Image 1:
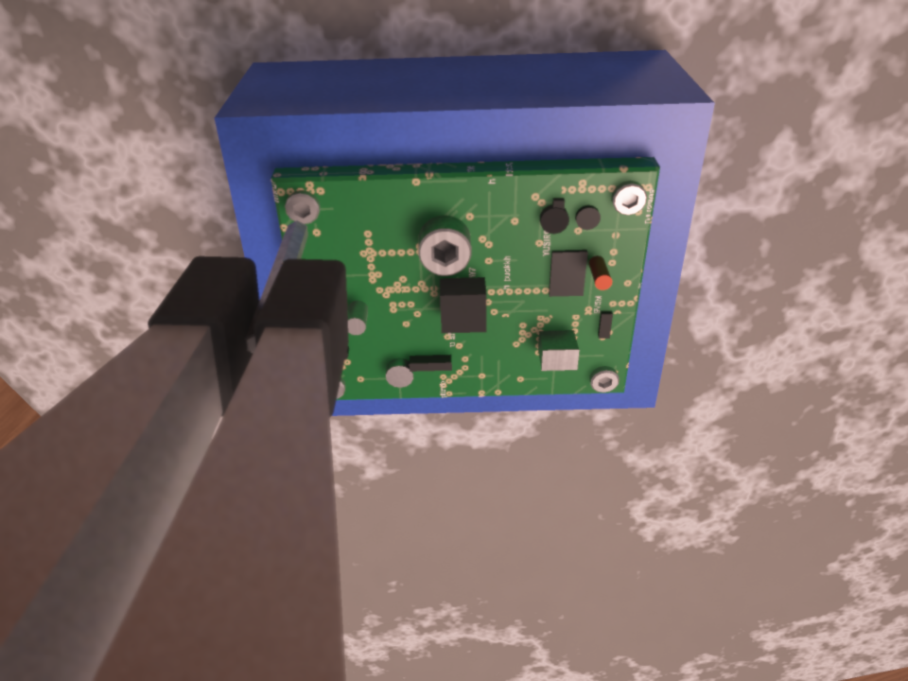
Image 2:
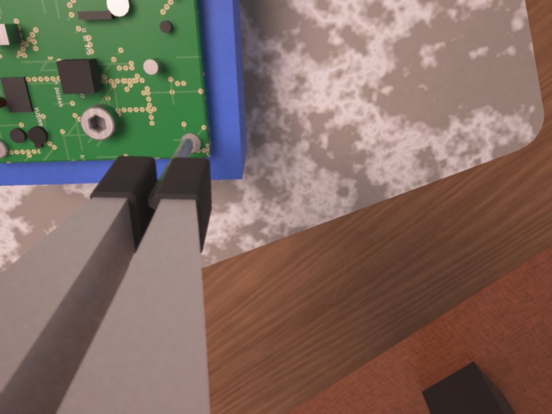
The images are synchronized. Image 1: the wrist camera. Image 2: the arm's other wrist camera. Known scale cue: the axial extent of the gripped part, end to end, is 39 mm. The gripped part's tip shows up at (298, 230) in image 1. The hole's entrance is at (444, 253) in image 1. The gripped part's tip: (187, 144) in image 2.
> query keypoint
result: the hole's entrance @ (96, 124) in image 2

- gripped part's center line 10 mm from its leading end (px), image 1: (290, 253)
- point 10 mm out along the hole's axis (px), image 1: (445, 281)
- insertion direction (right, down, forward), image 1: [-0.01, -0.60, 0.80]
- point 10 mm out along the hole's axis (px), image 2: (84, 132)
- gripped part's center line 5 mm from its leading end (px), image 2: (184, 150)
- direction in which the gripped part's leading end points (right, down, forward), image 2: [0.02, -0.47, 0.88]
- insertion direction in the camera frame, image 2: [0.00, -0.40, 0.92]
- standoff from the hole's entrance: 1 mm
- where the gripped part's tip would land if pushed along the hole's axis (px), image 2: (188, 143)
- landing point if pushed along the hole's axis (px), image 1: (299, 226)
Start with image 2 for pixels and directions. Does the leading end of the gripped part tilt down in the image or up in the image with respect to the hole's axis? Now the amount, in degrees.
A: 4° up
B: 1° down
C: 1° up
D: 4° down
A
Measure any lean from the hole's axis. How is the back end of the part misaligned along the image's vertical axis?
Tilted down
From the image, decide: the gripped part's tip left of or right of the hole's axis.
right
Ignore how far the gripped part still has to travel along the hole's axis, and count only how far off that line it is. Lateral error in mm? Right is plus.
27 mm
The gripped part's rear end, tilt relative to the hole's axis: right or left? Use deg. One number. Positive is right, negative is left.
-1
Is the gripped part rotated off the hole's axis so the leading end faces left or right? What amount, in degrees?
1° right
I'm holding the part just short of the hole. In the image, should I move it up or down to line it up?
up
